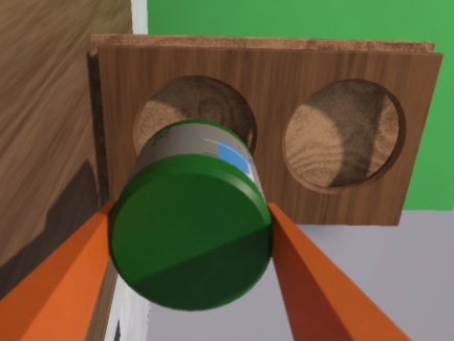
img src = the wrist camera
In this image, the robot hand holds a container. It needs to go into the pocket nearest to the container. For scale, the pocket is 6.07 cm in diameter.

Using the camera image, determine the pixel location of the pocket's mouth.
[195, 137]
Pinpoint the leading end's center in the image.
[195, 176]
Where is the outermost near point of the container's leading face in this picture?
[195, 122]
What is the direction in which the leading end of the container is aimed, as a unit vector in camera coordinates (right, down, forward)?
[0.02, -0.37, 0.93]
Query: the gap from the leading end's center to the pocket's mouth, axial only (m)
0.0380
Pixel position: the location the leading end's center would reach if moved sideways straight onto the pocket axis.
[195, 168]
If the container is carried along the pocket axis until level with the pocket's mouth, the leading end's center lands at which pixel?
[195, 145]
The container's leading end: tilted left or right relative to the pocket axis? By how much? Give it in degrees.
1 degree right
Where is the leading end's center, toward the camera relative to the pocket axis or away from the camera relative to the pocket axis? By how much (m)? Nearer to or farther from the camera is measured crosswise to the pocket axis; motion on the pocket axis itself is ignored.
0.0043 m away
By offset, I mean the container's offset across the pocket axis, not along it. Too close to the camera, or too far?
Too far.
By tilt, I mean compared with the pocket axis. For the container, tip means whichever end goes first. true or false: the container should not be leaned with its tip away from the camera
true
